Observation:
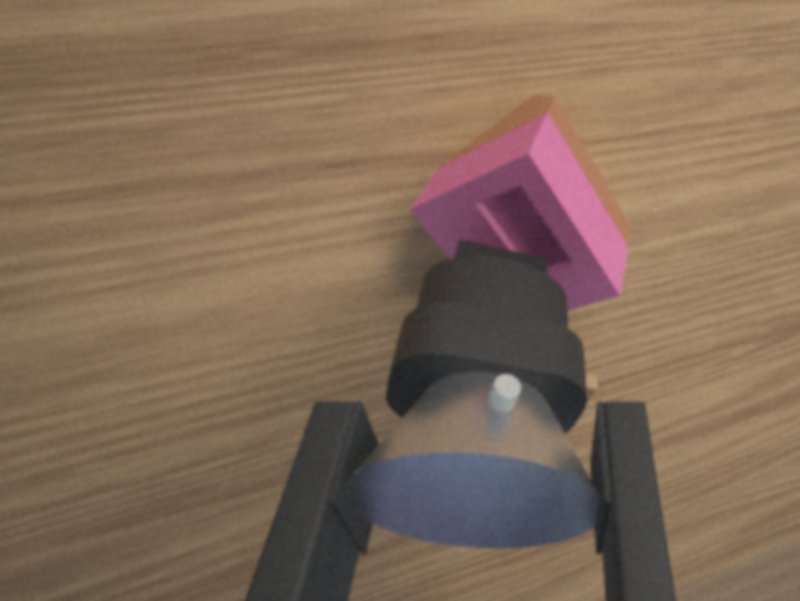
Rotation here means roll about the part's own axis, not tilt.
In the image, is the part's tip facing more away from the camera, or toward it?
away

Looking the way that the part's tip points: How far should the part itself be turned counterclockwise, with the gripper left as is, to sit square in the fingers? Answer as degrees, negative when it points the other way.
17

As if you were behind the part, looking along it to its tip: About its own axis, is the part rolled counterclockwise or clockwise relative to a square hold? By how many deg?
clockwise, 17 degrees
